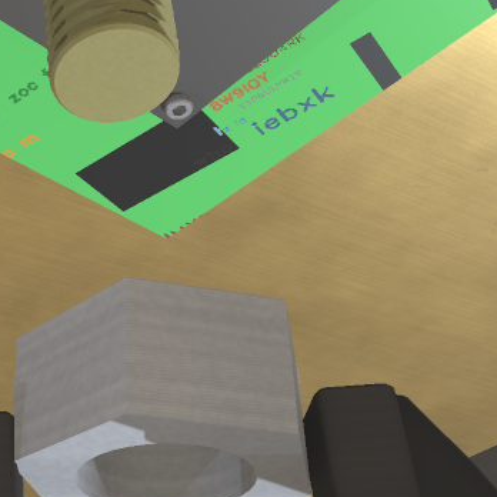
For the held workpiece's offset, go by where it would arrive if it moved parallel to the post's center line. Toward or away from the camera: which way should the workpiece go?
Toward the camera
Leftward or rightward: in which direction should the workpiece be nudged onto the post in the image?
Leftward
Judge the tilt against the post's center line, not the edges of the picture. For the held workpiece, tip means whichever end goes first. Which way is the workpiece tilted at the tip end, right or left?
Right
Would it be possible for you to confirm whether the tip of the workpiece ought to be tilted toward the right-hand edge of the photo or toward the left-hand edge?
It ought to be tilted toward the left-hand edge.
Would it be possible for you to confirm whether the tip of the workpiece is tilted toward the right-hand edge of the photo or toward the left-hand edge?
It is tilted toward the right-hand edge.
